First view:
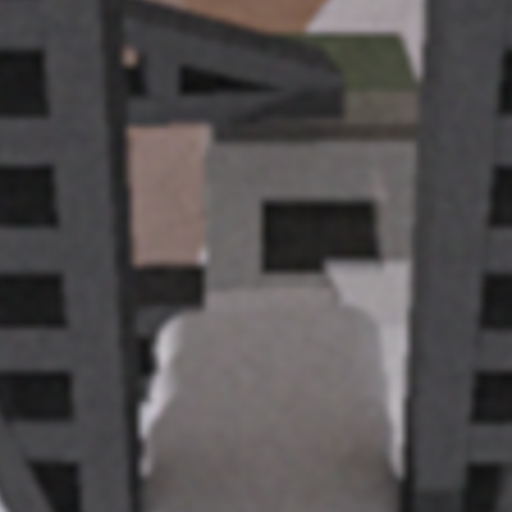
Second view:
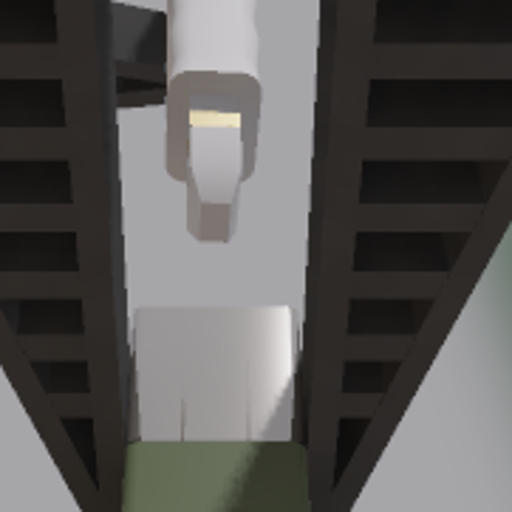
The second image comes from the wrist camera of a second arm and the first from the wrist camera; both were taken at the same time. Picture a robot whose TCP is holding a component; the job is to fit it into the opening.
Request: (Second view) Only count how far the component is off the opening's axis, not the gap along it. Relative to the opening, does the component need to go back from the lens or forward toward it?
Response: Back from the lens, 4.6 mm.
